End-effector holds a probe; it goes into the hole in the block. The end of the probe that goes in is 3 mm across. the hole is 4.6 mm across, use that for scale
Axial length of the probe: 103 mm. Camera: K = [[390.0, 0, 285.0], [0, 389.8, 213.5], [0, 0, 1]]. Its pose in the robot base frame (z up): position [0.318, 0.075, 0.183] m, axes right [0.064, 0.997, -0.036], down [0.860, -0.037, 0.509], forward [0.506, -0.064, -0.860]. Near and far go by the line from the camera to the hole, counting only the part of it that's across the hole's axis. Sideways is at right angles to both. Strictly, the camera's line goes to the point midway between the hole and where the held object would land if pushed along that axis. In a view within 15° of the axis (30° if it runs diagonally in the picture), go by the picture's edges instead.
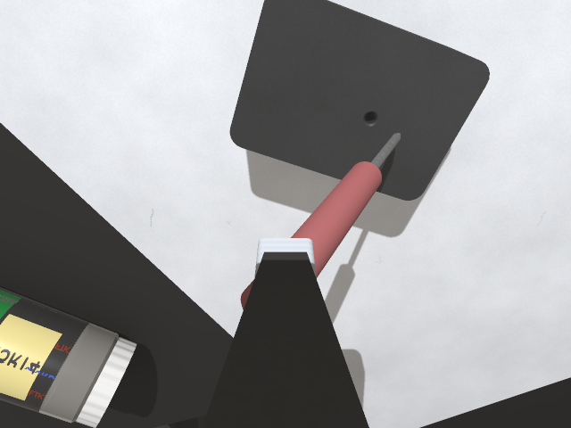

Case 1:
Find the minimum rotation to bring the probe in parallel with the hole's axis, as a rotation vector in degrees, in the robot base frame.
[-25, 1, 0]
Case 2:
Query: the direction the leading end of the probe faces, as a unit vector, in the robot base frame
[0.01, 0.43, -0.90]
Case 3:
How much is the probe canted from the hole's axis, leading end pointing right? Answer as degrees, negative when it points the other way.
+21
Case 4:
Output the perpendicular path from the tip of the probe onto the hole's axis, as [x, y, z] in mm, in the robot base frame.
[-3.8, -9.7, 0.0]
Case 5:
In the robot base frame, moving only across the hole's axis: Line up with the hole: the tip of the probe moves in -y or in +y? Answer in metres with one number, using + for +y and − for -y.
-0.0097
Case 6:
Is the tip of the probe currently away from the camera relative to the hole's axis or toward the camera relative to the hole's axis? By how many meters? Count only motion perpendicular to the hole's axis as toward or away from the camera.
away, 0.0082 m
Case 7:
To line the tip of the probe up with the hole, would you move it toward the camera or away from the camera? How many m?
toward, 0.0082 m
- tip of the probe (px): (399, 133)
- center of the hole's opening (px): (370, 118)
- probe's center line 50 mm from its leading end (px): (355, 189)
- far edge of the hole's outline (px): (373, 123)
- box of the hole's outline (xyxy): [364, 112, 376, 124]
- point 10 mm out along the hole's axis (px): (374, 127)
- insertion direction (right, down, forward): [0.04, -0.51, 0.86]
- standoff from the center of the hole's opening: 0.0075 m
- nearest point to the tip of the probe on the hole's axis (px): (373, 124)
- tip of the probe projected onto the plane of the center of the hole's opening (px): (395, 126)
